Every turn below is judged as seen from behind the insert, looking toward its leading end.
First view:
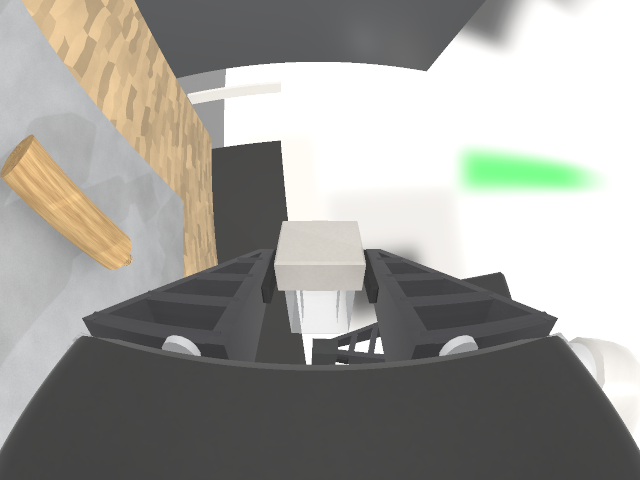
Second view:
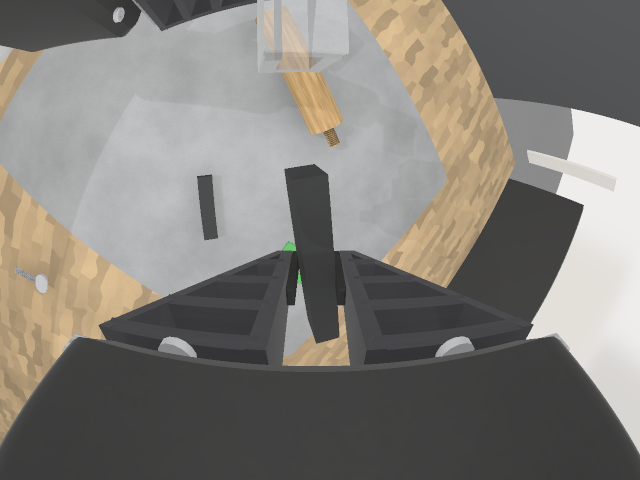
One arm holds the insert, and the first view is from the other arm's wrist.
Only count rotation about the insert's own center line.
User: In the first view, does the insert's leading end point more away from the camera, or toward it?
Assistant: toward
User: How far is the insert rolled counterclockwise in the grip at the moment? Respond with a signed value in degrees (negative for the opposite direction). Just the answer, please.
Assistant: -14.5
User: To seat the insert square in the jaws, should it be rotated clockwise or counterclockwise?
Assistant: counterclockwise
